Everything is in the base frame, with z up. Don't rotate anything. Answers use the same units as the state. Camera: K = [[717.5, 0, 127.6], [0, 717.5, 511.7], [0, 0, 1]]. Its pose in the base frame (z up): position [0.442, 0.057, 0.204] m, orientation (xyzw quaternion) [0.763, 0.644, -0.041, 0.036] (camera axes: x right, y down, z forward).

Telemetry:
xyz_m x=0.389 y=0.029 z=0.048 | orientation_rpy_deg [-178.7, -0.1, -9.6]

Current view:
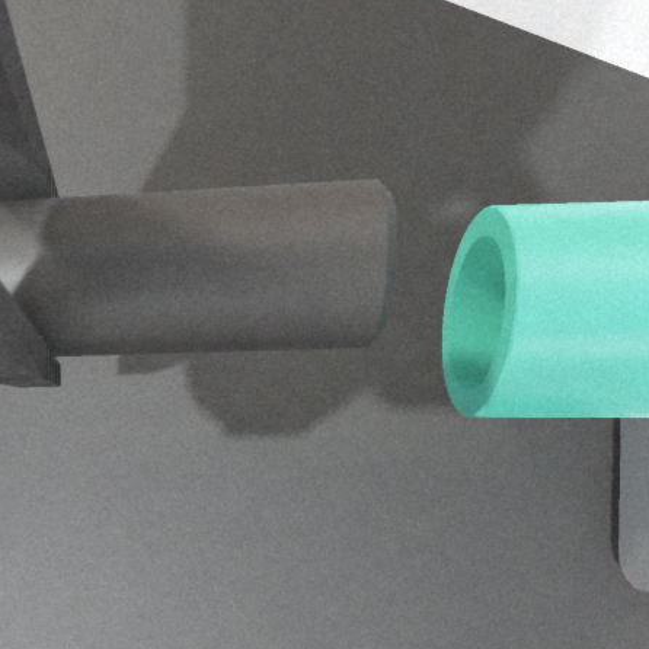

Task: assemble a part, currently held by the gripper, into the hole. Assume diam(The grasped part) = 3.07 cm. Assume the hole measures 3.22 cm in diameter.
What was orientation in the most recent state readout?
[-178.7, -0.1, -9.6]
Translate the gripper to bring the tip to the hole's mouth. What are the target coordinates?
x=0.398 y=0.052 z=0.029
